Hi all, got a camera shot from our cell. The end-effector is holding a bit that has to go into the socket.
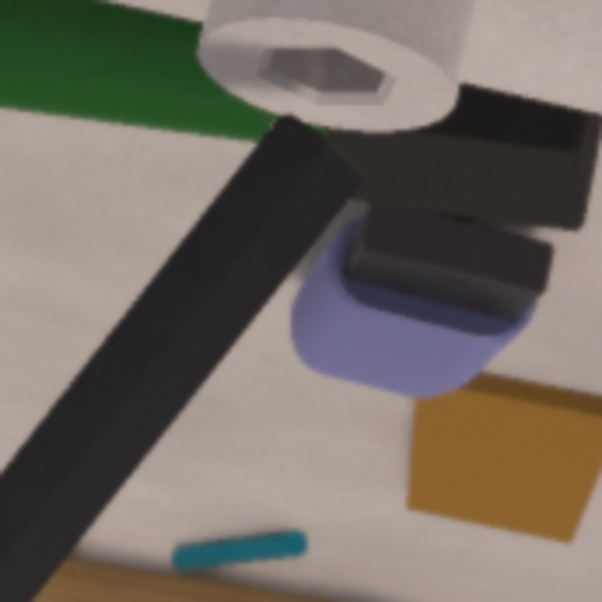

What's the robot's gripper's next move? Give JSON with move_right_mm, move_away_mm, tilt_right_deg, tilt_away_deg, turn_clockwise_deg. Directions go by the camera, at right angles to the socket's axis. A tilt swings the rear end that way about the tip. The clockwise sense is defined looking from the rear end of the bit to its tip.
{"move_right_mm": -0.8, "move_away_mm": -0.1, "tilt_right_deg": 25, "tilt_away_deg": -16, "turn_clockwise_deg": -5}
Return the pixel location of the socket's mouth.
(325, 76)
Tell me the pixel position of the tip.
(325, 142)
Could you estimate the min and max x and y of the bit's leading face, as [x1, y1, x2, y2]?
[288, 113, 363, 170]
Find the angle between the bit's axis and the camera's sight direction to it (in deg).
85°
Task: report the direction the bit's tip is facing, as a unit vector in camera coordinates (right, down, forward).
[0.61, -0.79, -0.08]
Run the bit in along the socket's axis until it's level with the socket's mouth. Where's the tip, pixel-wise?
(339, 80)
